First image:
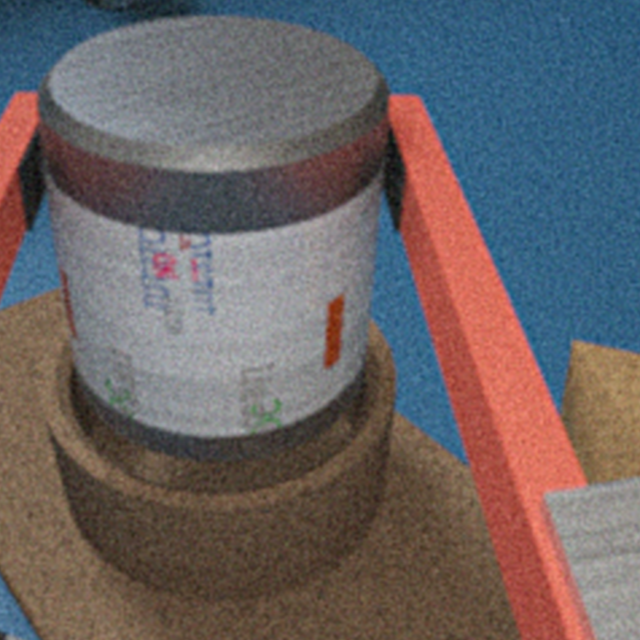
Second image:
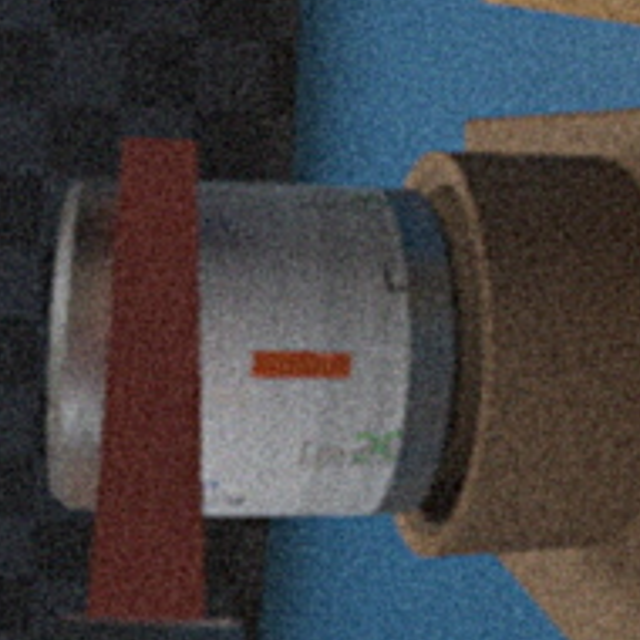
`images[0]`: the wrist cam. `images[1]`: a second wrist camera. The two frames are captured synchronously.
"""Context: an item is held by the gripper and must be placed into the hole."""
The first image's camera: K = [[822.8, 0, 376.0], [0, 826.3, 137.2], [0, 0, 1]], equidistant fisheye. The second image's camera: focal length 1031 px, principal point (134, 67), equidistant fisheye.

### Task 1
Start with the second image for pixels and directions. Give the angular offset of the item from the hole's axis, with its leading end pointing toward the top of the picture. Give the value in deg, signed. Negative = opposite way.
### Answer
0
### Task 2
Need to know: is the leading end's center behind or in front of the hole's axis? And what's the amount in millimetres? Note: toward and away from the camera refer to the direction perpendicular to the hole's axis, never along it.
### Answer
0.5 mm in front
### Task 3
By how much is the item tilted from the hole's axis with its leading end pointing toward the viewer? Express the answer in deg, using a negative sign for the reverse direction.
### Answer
0
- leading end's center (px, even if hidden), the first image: (220, 360)
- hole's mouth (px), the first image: (216, 365)
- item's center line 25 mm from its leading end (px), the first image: (215, 239)
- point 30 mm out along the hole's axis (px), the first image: (211, 218)
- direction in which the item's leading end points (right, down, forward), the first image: [-0.08, 0.89, 0.45]
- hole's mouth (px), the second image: (423, 354)
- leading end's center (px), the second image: (417, 351)
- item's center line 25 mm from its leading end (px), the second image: (252, 349)
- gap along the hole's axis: 1.2 mm
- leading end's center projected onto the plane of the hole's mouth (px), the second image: (424, 351)
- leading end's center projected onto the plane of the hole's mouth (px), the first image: (220, 365)
